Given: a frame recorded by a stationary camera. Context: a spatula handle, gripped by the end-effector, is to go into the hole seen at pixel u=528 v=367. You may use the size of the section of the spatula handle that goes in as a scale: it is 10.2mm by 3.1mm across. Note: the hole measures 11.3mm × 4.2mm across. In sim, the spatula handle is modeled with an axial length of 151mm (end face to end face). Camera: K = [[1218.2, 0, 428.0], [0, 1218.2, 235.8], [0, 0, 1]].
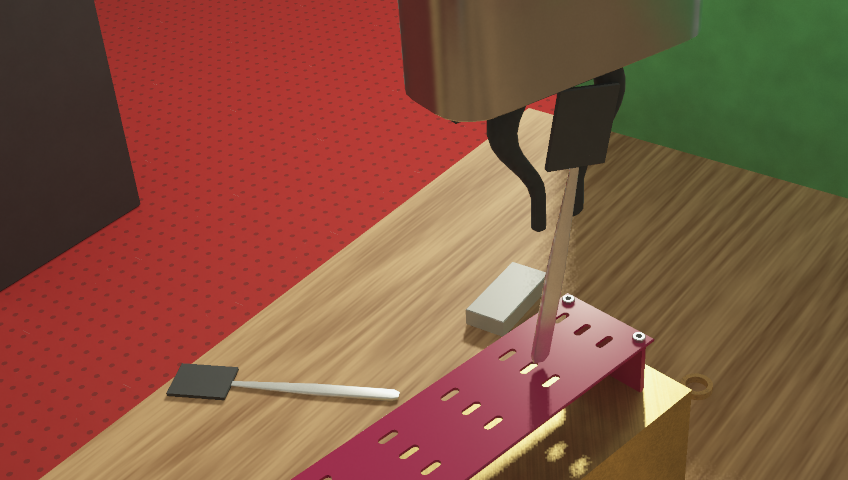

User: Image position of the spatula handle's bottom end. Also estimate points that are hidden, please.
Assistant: (538, 361)
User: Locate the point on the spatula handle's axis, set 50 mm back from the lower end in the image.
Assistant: (554, 278)
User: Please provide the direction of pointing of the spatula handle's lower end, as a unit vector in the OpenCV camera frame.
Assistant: [-0.09, 0.83, 0.54]
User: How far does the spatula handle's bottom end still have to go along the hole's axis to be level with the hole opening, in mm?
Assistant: 2.6 mm
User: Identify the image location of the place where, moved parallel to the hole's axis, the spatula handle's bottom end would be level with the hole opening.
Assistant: (538, 365)
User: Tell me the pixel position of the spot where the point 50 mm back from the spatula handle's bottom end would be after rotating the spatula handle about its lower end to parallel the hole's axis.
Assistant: (537, 279)
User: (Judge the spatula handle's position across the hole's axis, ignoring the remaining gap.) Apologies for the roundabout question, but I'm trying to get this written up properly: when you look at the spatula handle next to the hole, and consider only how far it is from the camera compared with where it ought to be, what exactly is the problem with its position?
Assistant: It's too far from the camera
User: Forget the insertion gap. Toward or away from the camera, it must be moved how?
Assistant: Toward the camera
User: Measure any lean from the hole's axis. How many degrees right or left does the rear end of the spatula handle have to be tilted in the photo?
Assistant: 9° left.
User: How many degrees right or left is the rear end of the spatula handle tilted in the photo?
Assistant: 9° right.
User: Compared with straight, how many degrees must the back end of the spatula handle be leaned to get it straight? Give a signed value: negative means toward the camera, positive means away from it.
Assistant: -2°
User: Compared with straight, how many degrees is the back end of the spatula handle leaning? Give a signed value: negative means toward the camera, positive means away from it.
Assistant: +2°
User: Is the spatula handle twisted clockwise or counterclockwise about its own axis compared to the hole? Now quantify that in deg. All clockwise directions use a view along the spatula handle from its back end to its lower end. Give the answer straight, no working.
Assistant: clockwise, 18 degrees
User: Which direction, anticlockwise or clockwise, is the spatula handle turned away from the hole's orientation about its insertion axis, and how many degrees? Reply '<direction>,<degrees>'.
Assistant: clockwise,18
